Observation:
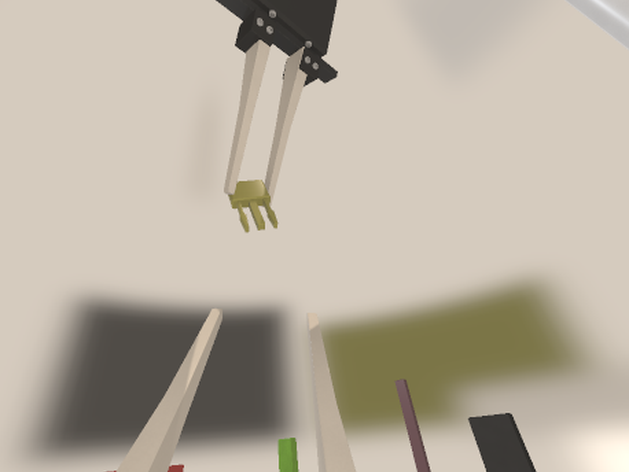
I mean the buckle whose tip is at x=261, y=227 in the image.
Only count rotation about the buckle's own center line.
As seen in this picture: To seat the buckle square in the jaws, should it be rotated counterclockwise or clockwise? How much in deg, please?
Clockwise, 30°

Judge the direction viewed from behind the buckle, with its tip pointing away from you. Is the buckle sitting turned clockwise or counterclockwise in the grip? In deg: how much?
Clockwise, 30°

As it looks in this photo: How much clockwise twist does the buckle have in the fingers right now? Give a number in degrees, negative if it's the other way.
-30

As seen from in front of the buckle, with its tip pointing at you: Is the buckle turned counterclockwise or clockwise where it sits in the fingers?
Counterclockwise
